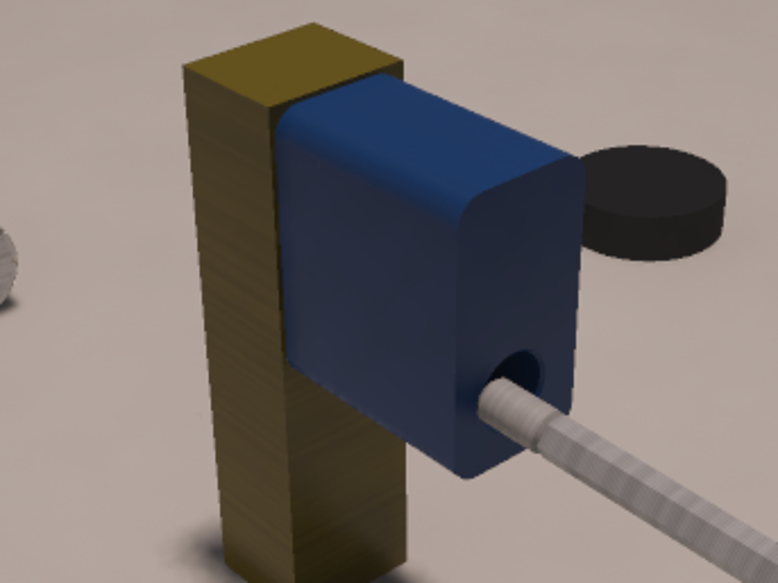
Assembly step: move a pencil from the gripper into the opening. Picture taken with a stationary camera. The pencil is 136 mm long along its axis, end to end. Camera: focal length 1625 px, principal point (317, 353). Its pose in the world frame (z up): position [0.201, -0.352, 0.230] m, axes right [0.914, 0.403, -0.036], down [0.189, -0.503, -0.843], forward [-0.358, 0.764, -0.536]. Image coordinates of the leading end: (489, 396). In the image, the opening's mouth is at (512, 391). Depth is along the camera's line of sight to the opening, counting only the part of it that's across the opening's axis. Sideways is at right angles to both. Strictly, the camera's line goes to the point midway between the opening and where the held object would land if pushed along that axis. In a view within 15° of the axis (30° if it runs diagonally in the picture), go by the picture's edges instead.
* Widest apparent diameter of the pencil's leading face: 36 px
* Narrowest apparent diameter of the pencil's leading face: 17 px
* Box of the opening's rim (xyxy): [482, 352, 542, 428]
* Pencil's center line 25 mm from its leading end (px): (608, 469)
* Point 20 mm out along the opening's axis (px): (600, 442)
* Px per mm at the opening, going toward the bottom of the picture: 5.9
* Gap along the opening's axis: 1 mm
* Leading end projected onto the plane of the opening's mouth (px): (486, 395)
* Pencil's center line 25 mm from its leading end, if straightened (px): (600, 463)
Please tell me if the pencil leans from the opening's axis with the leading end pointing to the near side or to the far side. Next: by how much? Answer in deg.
8 degrees to the near side
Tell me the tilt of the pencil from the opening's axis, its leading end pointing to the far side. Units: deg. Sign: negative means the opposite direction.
-8
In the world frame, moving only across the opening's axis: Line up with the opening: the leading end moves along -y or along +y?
+y
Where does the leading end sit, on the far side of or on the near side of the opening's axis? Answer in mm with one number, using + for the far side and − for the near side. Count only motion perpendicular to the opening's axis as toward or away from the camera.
-6
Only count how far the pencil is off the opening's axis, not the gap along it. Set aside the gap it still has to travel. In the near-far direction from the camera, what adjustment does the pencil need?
Move it farther from the camera.
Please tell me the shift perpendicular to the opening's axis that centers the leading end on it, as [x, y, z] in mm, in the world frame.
[2.8, 5.5, -2.0]
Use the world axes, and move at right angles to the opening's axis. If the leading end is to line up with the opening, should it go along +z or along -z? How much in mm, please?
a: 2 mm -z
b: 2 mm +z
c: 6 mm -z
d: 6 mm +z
a
